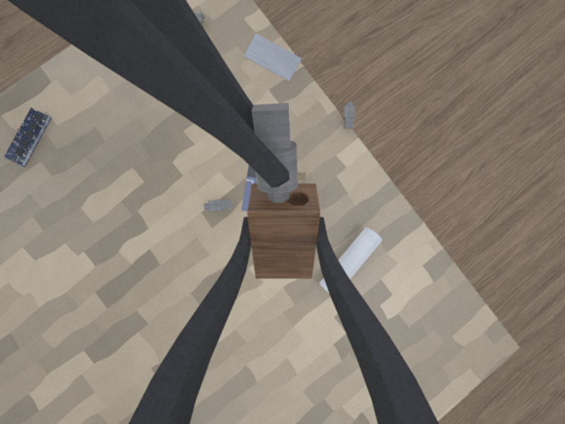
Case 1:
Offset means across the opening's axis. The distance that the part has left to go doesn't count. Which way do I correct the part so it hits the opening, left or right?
right
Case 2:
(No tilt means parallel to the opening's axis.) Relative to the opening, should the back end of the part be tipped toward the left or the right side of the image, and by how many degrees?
Toward the right side, 4 degrees
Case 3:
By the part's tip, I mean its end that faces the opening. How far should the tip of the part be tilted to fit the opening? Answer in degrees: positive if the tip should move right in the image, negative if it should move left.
-4°
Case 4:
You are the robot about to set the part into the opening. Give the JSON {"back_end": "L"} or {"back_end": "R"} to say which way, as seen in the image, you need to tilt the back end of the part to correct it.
{"back_end": "R"}
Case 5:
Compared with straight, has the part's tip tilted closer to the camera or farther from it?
Closer to the camera.
